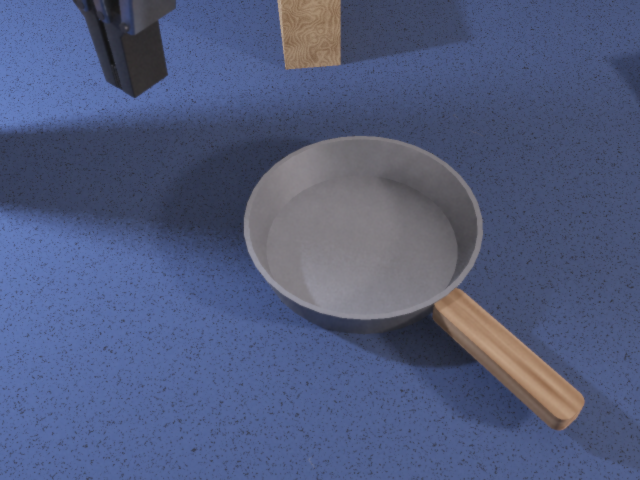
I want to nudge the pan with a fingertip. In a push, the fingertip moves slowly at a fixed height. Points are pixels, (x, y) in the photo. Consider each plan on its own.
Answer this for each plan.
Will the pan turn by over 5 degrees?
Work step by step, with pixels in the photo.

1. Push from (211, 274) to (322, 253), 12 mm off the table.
Center of mass: (369, 246)
Looking along the push, its line passes 1 mm right of the center of mass.
That leaves almost no lever to turn it.
Answer: No.

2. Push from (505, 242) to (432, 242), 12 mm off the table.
Center of mass: (369, 246)
Looking along the push, its line passes 2 mm right of the center of mass.
That leaves almost no lever to turn it.
Answer: No.
